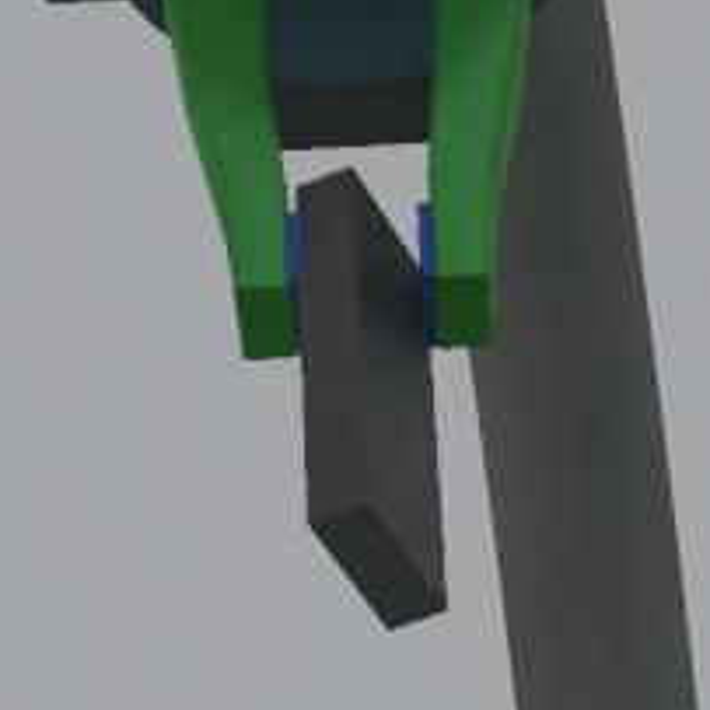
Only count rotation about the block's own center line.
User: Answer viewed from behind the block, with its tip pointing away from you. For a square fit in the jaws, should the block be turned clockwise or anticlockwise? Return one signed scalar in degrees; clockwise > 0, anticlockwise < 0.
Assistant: -23

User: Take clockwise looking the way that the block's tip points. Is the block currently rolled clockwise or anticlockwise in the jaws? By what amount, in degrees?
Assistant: Clockwise, 23 degrees

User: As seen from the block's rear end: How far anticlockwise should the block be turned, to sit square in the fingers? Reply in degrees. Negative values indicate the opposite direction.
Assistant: 23

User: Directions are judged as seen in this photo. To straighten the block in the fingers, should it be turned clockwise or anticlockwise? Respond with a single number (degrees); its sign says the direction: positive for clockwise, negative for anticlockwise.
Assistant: 23
